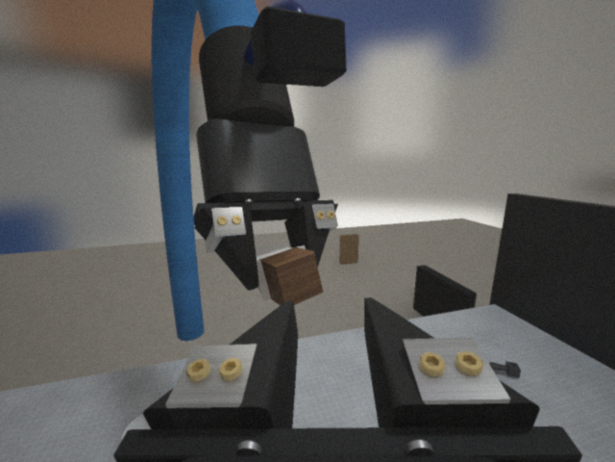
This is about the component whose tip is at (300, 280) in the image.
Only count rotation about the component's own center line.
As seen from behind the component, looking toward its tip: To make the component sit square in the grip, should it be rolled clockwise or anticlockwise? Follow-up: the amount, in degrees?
anticlockwise, 12°
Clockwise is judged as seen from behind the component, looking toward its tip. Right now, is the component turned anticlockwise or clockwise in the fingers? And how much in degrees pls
clockwise, 12°
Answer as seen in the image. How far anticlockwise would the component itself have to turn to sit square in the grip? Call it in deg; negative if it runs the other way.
-12
